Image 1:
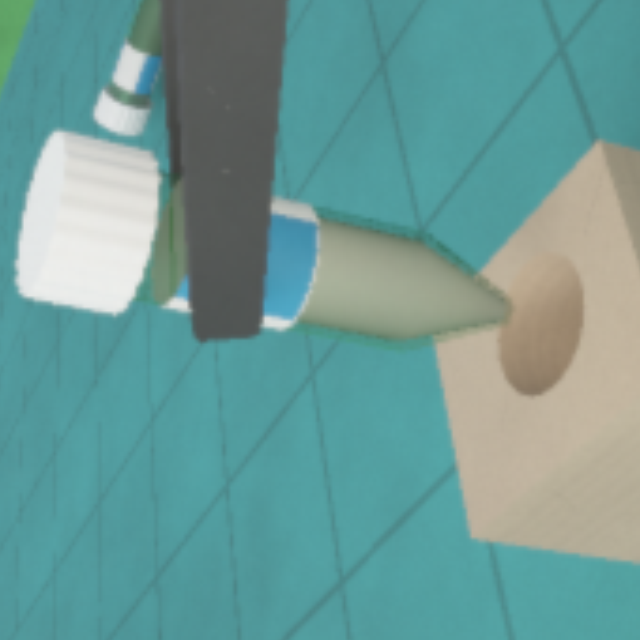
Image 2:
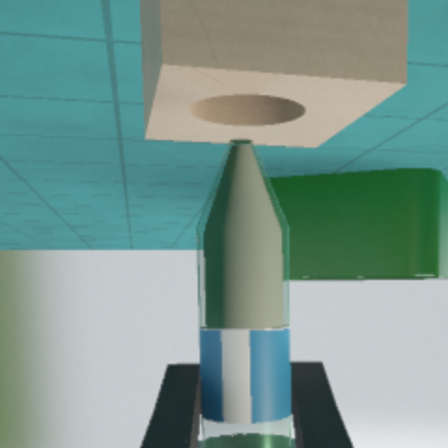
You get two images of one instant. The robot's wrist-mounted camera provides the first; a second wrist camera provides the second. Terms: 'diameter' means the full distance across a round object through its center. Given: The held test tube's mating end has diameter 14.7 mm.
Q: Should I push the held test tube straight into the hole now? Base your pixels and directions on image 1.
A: Yes. It's lined up and straight, so guide it straight in.
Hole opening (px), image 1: x=539, y=323
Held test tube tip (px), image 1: x=505, y=311
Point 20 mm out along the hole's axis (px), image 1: x=395, y=293
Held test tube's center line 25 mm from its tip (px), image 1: x=321, y=272
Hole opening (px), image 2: x=247, y=111
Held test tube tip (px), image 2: x=241, y=141
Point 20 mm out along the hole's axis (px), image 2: x=250, y=242
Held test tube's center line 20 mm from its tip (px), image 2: x=243, y=270
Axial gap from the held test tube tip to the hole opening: 4.5 mm
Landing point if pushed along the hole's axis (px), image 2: x=240, y=111
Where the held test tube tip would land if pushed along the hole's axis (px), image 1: x=535, y=317
